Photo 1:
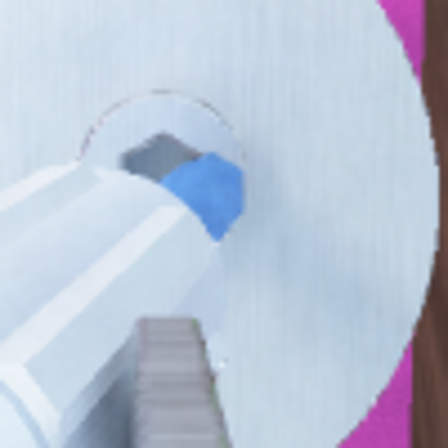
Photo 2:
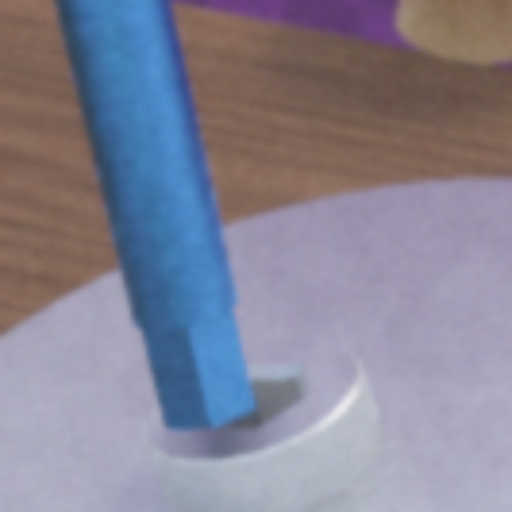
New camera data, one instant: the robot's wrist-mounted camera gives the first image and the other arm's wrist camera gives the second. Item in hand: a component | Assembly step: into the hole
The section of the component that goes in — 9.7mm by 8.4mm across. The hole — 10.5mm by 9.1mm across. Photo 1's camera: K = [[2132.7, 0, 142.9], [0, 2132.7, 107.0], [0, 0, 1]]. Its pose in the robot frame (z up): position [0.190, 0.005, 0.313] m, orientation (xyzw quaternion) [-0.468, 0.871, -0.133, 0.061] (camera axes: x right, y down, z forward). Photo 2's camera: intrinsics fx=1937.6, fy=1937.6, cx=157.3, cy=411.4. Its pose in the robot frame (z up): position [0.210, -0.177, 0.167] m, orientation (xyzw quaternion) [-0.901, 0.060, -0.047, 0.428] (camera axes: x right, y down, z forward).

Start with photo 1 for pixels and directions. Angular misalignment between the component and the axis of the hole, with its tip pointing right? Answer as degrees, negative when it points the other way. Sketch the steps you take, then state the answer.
Tip at (212, 189)
50 mm back along its center line: (148, 250)
If it were straight, that would be at (234, 259)
The difference has a component of 84.9 px left
At about 9.89 px/mm, that's 84.9 / 9.89 = 8.6 mm
Its tail end leans asin(8.6 / 50) = 10° that way, so its tip points right
So: 10
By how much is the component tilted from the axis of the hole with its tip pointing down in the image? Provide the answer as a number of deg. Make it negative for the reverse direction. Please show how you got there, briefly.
Tip at (212, 189)
50 mm back along its center line: (148, 250)
If it were straight, that would be at (234, 259)
The difference has a component of 8.0 px up in the image
At about 9.77 px/mm, that's 8.0 / 9.77 = 0.8 mm
Its tail end leans asin(0.8 / 50) = 1° that way, so its tip points down in the image
So: 1
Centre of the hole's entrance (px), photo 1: (162, 180)
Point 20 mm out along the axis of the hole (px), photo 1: (166, 204)
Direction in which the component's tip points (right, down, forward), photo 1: [0.16, -0.08, 0.98]
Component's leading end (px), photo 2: (209, 413)
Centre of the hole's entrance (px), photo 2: (250, 397)
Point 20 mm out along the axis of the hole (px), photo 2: (184, 208)
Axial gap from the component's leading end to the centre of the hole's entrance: 2.2 mm
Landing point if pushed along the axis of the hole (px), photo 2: (217, 434)
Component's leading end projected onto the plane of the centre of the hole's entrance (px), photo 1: (211, 186)
